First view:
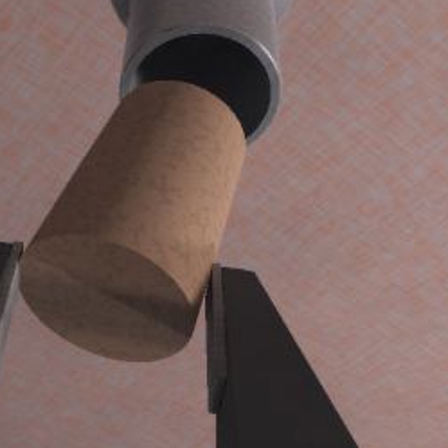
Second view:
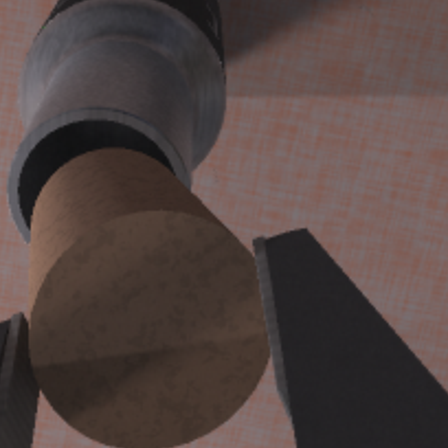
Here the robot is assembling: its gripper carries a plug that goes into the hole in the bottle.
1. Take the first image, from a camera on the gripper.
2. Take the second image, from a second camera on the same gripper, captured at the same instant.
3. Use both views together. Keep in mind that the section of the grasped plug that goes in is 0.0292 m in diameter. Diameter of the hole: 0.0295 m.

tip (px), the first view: (178, 138)
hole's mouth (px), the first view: (199, 97)
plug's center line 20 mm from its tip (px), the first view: (147, 205)
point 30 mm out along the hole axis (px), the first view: (198, 189)
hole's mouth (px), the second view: (98, 195)
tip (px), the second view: (111, 226)
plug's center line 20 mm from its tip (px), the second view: (127, 266)
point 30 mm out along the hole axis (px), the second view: (78, 276)
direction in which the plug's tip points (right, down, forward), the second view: [-0.16, -0.11, 0.98]
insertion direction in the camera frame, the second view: [0.05, -0.26, 0.96]
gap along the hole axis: 15.4 mm
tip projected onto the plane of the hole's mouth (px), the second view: (119, 189)
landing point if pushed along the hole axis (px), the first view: (180, 94)
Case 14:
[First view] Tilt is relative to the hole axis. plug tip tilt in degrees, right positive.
15
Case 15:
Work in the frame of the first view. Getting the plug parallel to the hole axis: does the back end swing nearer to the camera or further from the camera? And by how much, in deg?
2° nearer
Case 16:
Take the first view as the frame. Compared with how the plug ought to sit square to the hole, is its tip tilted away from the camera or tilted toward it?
Toward it
